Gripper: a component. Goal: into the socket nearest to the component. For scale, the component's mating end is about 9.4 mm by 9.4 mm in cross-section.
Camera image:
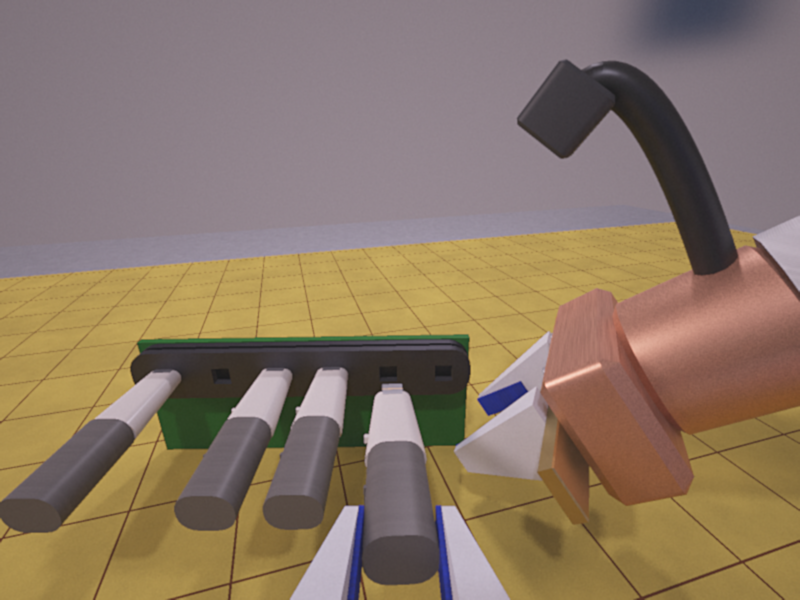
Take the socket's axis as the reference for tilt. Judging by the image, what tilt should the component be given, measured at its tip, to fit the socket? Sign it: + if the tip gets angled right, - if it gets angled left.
2°
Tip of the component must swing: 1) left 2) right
2
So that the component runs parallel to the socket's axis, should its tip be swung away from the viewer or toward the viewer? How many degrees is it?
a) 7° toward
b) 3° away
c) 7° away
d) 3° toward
a
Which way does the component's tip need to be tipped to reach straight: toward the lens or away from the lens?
Toward the lens, by 7°.
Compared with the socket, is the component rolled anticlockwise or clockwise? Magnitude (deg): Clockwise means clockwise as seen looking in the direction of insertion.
1° clockwise
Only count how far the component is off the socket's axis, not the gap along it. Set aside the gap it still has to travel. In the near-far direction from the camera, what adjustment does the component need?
Move it farther from the camera.
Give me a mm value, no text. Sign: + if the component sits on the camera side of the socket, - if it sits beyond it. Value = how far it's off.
3.2
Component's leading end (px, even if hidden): [392, 392]
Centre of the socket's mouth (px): [388, 374]
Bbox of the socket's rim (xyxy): [378, 366, 397, 381]
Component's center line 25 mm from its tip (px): [393, 419]
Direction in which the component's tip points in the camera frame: [-0.04, -0.25, 0.97]
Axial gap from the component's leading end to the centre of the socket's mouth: 22.0 mm
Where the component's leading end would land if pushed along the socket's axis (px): [392, 369]
